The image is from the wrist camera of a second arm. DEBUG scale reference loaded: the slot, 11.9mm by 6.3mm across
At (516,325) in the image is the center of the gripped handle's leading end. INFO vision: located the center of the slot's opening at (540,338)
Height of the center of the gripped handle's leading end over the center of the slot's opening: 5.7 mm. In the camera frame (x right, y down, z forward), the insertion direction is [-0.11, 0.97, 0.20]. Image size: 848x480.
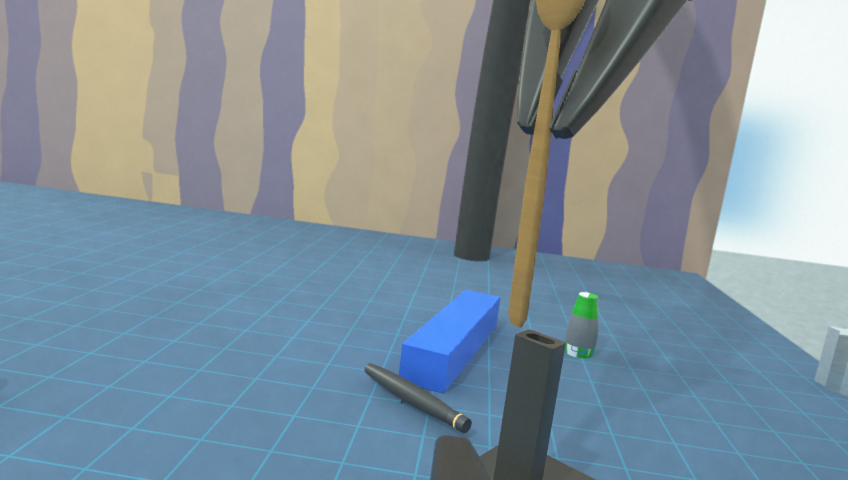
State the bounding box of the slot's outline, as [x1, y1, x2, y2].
[526, 333, 555, 344]
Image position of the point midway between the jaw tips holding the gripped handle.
(543,132)
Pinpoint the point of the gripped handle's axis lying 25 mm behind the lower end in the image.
(525,261)
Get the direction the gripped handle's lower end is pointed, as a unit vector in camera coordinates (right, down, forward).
[-0.10, 0.98, 0.19]
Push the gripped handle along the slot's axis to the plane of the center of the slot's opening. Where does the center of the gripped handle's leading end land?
(514,339)
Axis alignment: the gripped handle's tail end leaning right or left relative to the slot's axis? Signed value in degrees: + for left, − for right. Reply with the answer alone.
1
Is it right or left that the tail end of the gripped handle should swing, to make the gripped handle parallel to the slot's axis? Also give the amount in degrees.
1° right
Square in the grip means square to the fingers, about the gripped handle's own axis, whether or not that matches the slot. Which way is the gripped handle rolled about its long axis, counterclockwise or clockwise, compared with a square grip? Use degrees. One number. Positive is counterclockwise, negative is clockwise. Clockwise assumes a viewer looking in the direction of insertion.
-16
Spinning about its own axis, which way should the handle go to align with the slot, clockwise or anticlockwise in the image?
It should go anticlockwise.
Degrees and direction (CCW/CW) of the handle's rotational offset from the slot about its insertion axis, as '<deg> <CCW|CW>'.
16 CW
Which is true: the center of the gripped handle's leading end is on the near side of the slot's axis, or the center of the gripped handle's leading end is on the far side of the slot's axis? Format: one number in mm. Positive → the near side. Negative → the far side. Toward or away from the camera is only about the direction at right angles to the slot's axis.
5.8
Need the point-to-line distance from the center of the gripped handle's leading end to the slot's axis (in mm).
11.4
